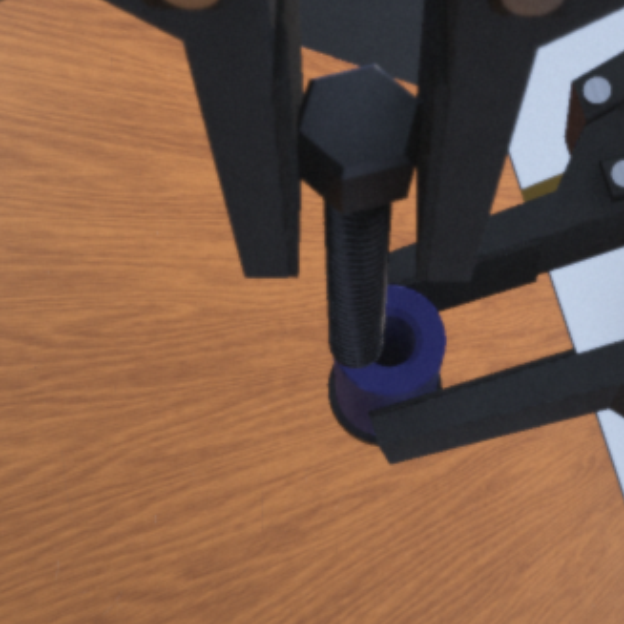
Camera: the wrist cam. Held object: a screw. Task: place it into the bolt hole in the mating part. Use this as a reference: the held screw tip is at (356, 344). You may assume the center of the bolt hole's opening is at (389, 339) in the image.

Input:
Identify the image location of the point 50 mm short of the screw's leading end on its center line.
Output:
(358, 146)
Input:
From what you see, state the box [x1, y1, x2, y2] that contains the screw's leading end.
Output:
[329, 320, 383, 369]
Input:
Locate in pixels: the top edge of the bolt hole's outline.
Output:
(389, 313)
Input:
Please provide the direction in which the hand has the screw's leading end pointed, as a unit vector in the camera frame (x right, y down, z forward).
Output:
[-0.02, 0.33, 0.94]
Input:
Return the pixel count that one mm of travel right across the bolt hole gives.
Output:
6.2
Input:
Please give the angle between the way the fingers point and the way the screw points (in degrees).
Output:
0.0°
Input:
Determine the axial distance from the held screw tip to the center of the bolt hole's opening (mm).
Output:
24.6 mm
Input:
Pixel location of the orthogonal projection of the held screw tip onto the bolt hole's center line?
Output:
(393, 294)
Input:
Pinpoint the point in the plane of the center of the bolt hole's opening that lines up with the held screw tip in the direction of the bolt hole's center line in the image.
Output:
(356, 384)
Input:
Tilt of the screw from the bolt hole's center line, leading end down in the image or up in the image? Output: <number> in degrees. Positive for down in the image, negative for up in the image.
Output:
+9.8
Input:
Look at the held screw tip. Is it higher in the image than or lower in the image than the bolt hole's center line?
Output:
Lower
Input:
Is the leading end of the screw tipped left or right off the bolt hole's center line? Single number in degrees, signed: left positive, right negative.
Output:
+0.4
